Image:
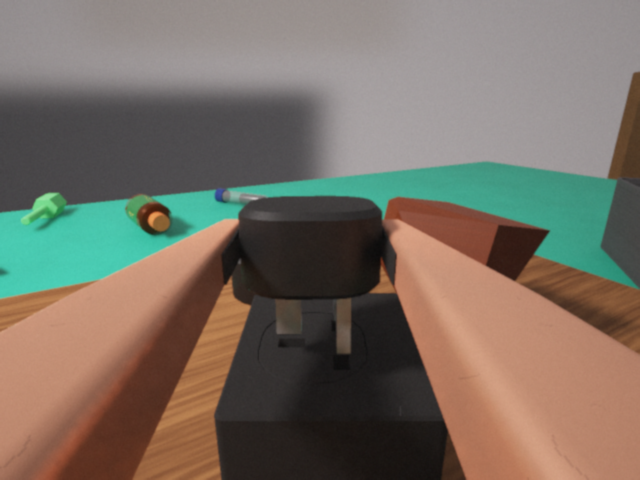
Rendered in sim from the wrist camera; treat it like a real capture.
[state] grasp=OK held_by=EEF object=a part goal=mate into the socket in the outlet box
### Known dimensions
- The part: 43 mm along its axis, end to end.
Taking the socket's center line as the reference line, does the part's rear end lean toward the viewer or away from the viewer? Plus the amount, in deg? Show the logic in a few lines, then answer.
Leading end at x=312, y=332
30 mm back along its center line: x=311, y=244
If it were straight, that would be at x=311, y=247
The difference has a component of 3.3 px away from the viewer
At about 1.12 px/mm, that's 3.3 / 1.12 = 2.9 mm
Its rear end leans asin(2.9 / 30) = 6° that way, so its leading end points toward the viewer
Final answer: Away, 6°
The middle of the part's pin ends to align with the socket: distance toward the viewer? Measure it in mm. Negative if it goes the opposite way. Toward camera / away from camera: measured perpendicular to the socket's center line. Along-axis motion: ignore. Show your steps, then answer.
Leading end at x=312, y=332, socket at x=312, y=342
Gap along the axis ≈ 8.3 mm
Pushed straight in, it lands at x=312, y=353
Its miss has a component of 11.1 px toward the viewer
Scale that way ≈ 1.72 px/mm
Offset = 11.1 / 1.72 = 6.5 mm
Final answer: -6.5
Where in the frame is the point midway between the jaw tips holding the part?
x=311, y=230
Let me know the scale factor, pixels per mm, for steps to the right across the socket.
2.8
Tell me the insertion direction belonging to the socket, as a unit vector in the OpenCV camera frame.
[0.00, 0.94, 0.33]
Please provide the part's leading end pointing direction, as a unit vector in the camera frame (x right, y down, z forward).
[0.01, 0.97, 0.24]
